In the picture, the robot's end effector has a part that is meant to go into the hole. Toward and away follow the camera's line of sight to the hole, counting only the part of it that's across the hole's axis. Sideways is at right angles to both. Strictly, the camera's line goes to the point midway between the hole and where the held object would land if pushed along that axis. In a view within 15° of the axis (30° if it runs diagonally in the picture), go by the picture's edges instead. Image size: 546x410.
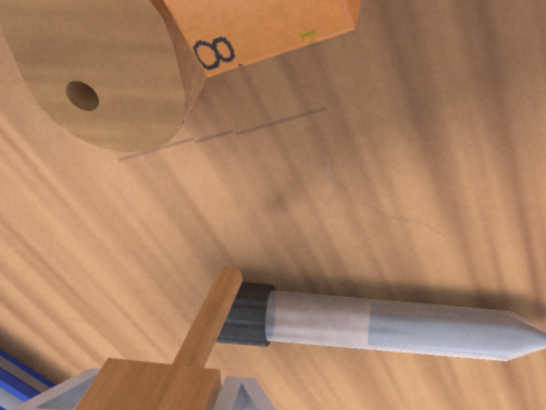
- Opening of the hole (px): (82, 96)
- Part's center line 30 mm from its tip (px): (181, 381)
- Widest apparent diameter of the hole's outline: 38 px
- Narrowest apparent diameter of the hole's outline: 24 px
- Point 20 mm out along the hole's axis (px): (23, 170)
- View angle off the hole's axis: 39°
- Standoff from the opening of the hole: 3.6 mm
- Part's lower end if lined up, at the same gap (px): (73, 107)
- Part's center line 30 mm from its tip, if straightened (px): (189, 404)
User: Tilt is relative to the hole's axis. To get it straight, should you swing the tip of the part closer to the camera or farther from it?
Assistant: closer
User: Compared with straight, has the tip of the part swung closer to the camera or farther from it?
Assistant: farther
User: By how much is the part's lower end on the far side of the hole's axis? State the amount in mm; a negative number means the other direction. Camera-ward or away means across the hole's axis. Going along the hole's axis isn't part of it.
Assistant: 18.3
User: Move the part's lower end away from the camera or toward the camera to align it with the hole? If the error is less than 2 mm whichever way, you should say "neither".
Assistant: Toward
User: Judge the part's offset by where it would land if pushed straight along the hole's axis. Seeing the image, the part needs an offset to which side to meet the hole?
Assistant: The left
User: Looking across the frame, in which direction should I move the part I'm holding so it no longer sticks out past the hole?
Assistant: To the left.
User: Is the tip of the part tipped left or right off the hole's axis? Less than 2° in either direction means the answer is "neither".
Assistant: Right
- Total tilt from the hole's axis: 11°
